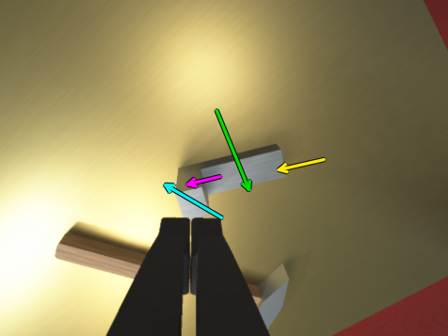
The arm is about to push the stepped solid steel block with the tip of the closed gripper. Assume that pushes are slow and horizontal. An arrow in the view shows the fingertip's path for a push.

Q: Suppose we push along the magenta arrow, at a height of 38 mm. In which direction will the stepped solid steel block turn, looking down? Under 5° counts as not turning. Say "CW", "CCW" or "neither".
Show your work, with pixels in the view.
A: The push goes from (220, 176) to (187, 184).
In the view, it goes mostly left.
The center of mass is at (218, 179). Projected to the push's height, it's at (220, 190).
The push's line passes above the center of mass.
Pushing left, above the center of mass, turns it counterclockwise.
Answer: CCW
